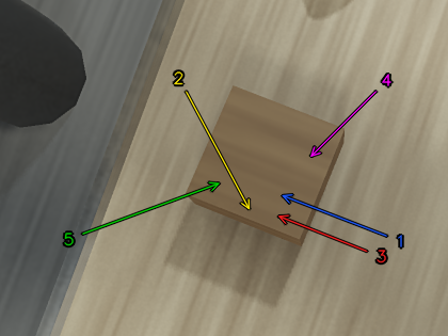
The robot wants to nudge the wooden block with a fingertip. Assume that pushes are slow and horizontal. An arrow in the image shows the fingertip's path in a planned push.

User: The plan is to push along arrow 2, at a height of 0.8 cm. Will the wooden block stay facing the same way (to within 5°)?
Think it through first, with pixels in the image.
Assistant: The push goes from (186, 91) to (249, 208).
In the image, it goes mostly down.
The center of mass is at (267, 167).
The push's line passes left of the center of mass.
Pushing down, left of the center of mass, turns it counterclockwise.
Answer: No.
